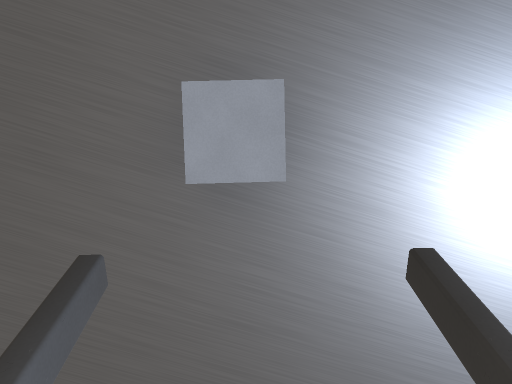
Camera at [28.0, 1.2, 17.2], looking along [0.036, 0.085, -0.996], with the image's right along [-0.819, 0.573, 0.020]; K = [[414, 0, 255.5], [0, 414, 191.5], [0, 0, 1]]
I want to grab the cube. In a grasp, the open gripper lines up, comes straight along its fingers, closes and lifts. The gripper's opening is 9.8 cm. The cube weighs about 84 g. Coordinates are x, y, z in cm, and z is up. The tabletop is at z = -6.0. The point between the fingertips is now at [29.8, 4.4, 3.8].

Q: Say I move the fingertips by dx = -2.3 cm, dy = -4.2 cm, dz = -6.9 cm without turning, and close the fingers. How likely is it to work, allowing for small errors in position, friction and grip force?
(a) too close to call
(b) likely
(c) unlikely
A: b

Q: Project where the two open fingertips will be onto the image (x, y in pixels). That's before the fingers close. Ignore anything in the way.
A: [140, 132] and [343, 129]

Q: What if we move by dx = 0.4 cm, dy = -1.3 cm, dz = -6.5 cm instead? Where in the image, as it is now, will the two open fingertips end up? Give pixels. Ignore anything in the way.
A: [131, 213] and [333, 210]

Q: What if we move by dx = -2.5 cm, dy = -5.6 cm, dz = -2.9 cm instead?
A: [97, 92] and [352, 89]
